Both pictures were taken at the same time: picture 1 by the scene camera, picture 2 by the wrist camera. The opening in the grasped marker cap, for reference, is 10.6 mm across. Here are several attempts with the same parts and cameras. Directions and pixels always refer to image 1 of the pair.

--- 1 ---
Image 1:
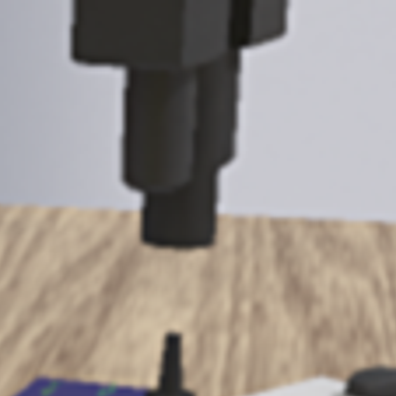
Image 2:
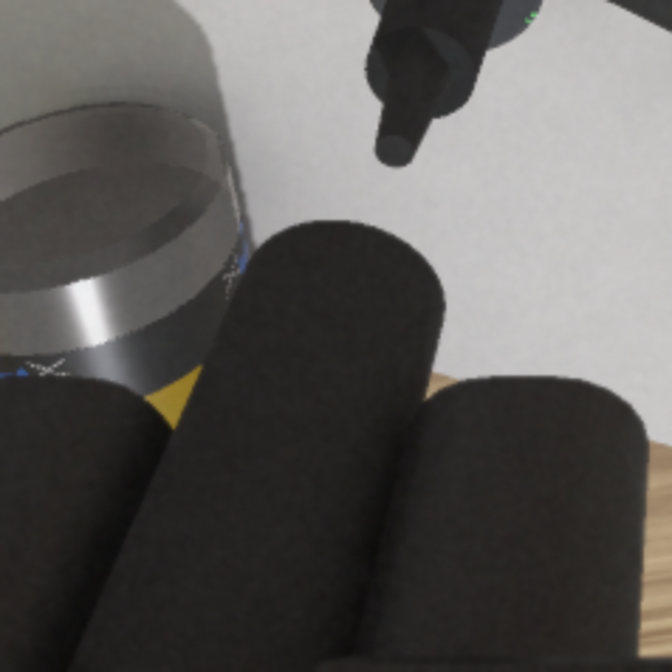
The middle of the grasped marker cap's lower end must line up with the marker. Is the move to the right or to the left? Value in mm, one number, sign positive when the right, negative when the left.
0
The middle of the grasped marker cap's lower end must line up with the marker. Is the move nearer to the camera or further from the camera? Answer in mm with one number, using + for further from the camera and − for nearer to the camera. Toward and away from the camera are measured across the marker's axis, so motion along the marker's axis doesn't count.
0
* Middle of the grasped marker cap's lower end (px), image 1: [177, 242]

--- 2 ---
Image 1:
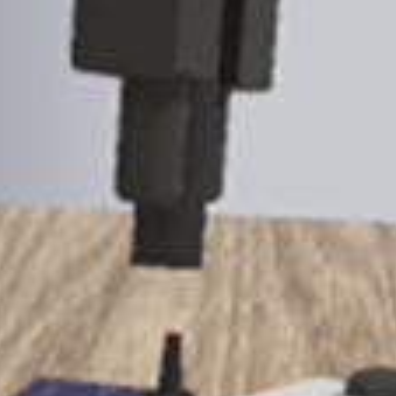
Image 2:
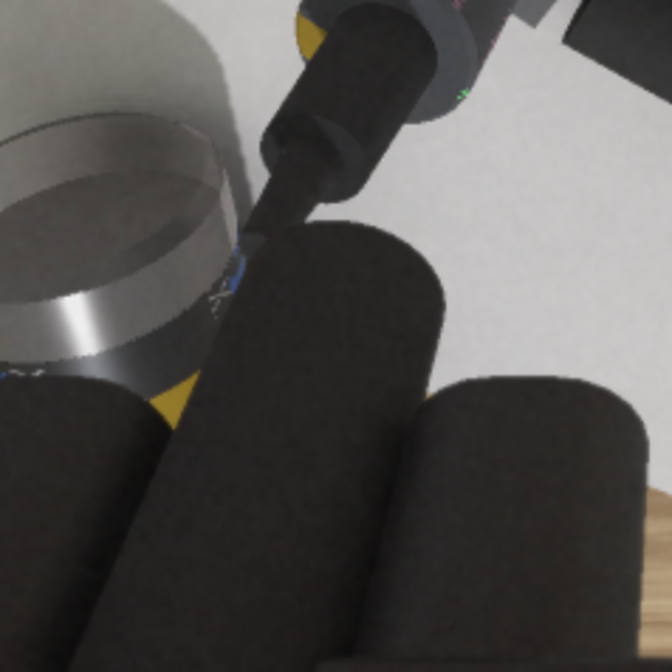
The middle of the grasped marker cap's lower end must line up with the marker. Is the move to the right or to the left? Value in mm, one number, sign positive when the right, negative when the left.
2
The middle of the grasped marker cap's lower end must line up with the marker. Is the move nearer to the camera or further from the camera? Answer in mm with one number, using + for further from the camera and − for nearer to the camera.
-12
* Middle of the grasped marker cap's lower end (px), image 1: [166, 267]

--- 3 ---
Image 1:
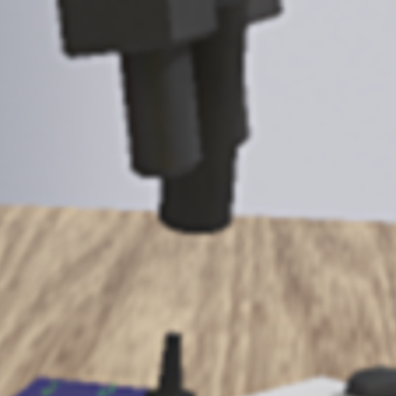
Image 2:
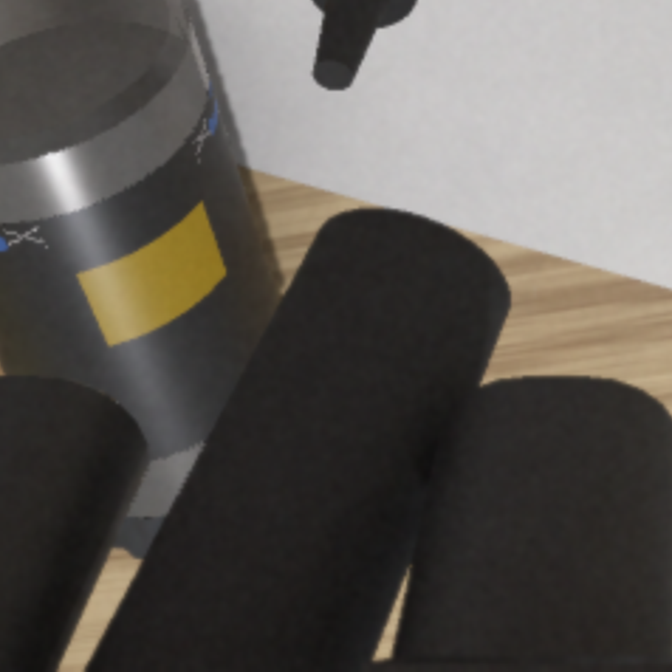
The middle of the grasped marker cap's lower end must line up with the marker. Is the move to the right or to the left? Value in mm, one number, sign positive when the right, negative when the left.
-3
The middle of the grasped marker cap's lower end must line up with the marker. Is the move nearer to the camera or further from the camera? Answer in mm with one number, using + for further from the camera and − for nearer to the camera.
-9
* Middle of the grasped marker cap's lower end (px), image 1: [194, 220]

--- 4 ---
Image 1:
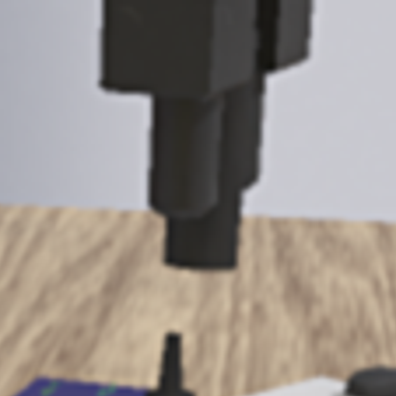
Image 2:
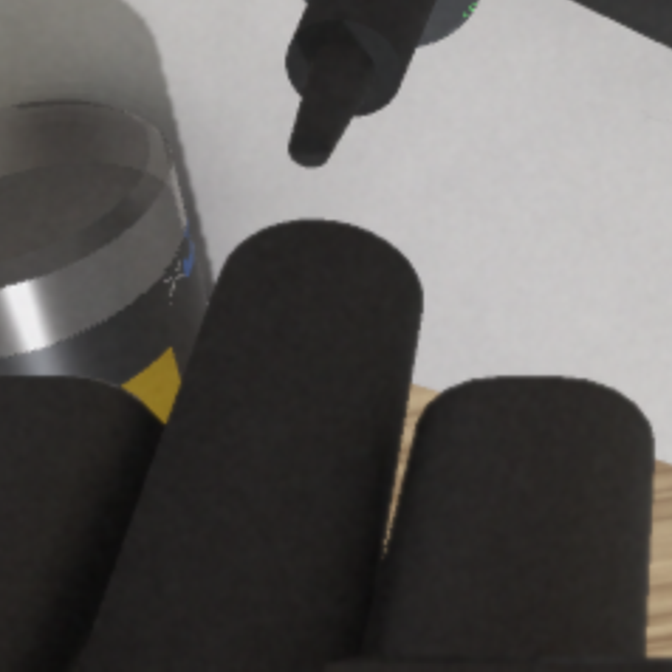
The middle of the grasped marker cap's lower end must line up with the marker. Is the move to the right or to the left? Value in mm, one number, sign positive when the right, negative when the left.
-4
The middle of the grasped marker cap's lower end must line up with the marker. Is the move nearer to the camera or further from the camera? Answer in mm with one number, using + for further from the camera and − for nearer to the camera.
-2
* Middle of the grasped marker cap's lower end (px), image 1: [199, 266]

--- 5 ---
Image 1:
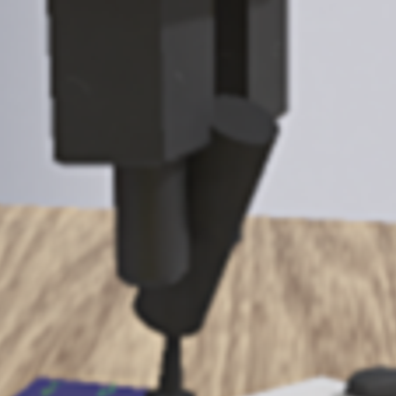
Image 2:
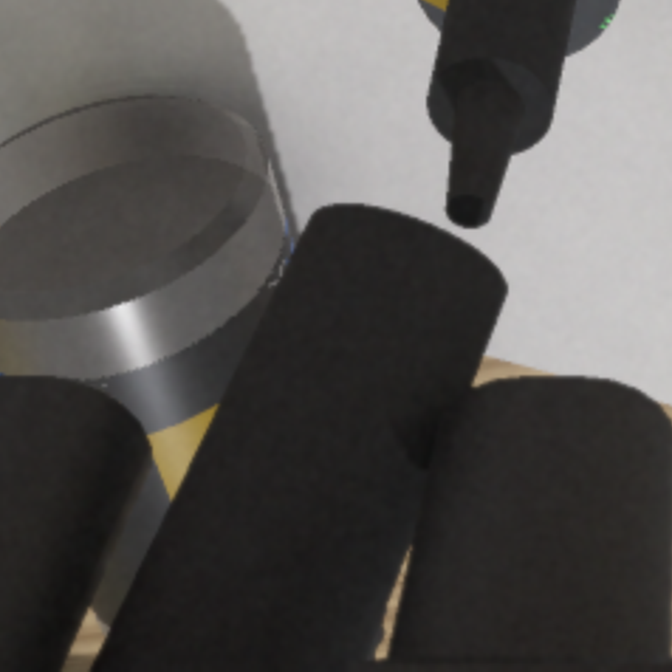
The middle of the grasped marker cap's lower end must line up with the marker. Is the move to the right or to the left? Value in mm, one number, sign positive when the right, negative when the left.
1
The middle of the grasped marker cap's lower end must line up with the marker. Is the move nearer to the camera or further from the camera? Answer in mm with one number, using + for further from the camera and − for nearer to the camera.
3
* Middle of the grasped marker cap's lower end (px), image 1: [167, 315]
